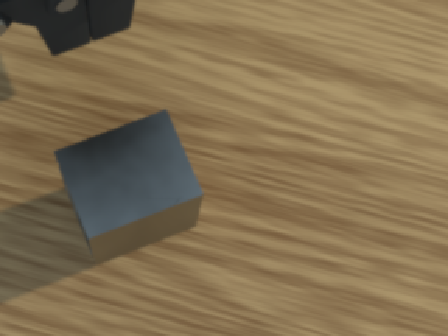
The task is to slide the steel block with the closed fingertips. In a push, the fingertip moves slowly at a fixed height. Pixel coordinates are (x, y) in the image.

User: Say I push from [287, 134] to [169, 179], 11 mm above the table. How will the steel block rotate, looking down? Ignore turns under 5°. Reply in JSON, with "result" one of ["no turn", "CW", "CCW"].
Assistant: {"result": "no turn"}
